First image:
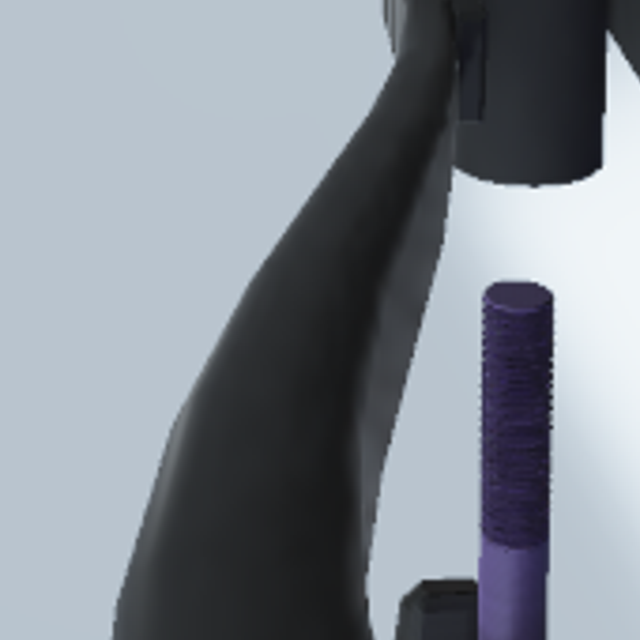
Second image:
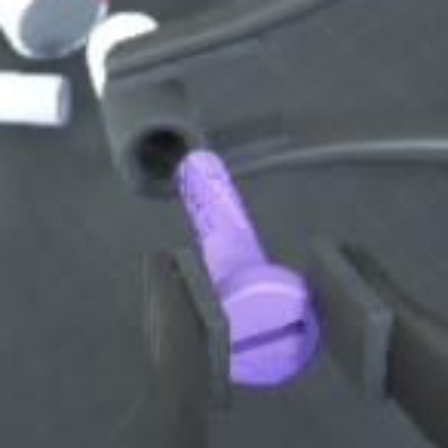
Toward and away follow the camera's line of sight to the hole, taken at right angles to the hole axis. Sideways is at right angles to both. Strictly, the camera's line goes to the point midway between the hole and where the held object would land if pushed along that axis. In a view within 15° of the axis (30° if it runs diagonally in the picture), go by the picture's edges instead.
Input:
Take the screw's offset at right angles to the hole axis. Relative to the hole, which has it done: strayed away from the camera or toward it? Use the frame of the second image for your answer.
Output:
toward
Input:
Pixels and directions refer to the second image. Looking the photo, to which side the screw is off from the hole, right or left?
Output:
Right
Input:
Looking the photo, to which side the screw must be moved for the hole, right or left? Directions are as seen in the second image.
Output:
Left
